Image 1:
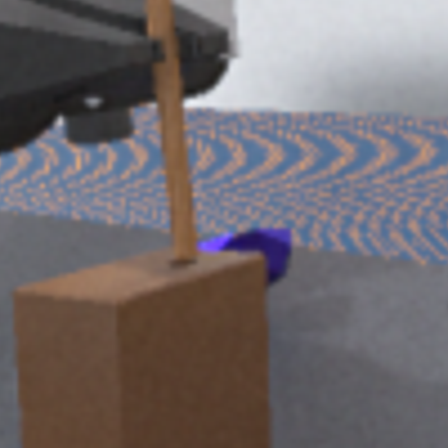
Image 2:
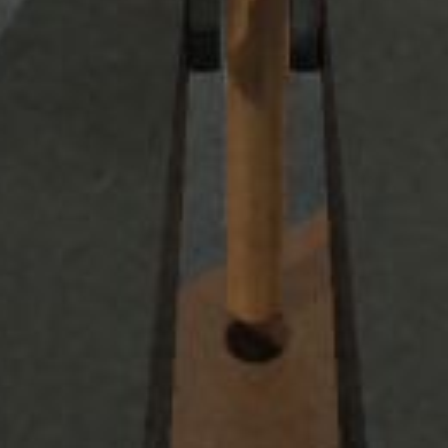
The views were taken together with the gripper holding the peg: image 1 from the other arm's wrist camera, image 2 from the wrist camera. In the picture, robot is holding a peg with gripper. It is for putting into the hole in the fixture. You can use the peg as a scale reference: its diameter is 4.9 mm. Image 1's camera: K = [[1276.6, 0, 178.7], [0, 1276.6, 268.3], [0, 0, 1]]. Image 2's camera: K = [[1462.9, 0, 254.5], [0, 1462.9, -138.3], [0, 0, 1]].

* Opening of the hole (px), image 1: (182, 263)
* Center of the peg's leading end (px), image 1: (186, 257)
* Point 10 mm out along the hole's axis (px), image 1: (180, 212)
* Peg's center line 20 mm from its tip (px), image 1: (175, 155)
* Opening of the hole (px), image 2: (256, 335)
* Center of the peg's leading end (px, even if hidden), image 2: (254, 304)
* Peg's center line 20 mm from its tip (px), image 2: (254, 134)
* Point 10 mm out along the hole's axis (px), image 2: (248, 254)
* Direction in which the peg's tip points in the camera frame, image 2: [0.00, 0.86, 0.51]
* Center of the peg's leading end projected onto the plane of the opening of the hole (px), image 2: (256, 316)
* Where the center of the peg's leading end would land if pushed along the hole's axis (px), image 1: (186, 264)
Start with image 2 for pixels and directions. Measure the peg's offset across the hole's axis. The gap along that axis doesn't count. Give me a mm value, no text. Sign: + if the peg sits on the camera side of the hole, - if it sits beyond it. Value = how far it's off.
-2
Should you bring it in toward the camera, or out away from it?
In toward the camera
